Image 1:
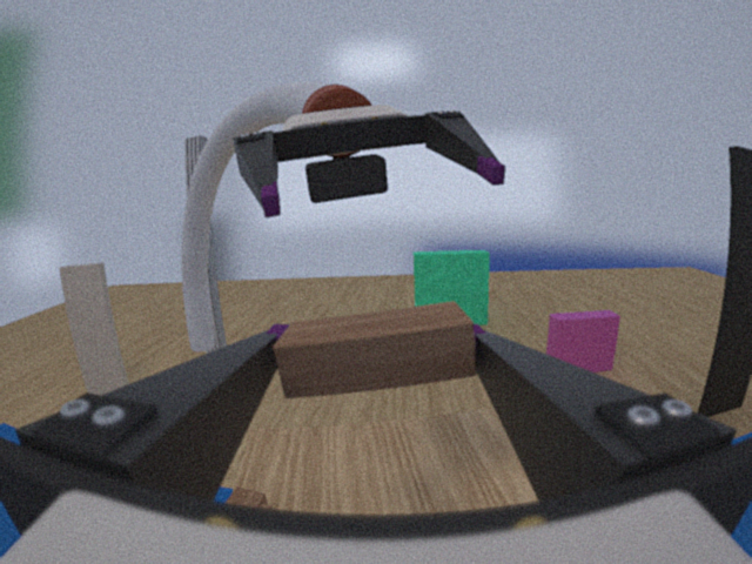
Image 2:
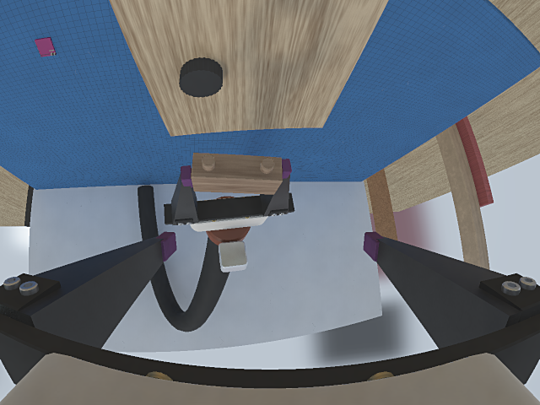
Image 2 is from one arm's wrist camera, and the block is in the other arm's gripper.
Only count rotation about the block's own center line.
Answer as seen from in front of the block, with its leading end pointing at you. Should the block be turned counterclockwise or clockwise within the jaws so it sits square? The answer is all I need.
Counterclockwise
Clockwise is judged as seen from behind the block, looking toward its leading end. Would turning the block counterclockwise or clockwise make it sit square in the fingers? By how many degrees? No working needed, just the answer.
Clockwise, 8°
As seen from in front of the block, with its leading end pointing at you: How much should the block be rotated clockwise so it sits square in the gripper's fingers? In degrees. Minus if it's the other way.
-8
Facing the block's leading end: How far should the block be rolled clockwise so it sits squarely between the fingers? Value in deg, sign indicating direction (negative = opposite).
-8
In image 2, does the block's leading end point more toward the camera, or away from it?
Toward
